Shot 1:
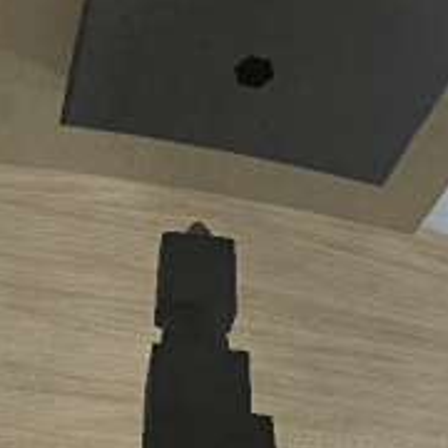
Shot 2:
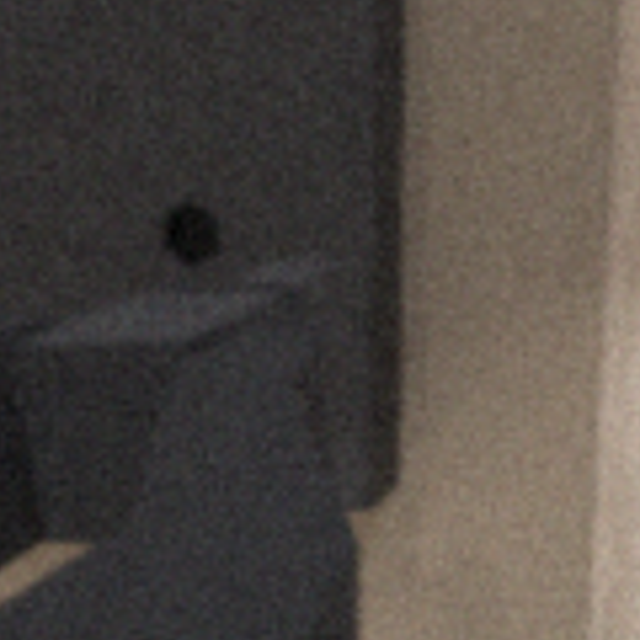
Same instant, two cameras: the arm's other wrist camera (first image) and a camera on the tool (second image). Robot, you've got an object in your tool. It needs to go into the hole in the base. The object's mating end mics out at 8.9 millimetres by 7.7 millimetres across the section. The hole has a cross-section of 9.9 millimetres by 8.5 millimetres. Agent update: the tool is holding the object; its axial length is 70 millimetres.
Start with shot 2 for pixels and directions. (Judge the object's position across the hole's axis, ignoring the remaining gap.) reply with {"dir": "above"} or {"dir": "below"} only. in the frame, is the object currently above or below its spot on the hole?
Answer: {"dir": "below"}
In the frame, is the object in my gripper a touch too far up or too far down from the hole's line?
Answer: down
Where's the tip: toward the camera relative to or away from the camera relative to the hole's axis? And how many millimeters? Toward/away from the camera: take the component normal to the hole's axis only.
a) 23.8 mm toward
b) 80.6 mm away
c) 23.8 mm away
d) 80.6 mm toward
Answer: a
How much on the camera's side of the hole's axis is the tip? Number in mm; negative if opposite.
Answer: +23.8
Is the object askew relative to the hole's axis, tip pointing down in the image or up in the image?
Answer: up
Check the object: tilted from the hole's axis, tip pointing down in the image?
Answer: no
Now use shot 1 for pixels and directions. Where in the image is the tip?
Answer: (196, 226)
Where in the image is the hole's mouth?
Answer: (254, 72)
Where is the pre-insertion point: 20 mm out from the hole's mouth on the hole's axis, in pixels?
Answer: (261, 121)
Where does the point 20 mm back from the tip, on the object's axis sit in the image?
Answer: (195, 290)
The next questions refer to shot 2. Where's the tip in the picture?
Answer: (328, 314)
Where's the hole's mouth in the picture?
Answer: (191, 234)
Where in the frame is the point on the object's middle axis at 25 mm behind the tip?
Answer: (270, 349)
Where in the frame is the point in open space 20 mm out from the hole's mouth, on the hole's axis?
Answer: (139, 244)
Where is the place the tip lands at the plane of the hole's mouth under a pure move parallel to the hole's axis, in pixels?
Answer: (376, 292)
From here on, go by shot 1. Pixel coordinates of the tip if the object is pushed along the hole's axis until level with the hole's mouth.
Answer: (194, 154)
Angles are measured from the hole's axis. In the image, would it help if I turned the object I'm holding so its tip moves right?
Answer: No
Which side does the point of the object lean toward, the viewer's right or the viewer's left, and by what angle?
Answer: The viewer's right, 2°
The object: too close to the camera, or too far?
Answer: Too far
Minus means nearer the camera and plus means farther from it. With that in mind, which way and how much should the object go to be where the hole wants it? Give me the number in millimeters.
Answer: -23.6 mm
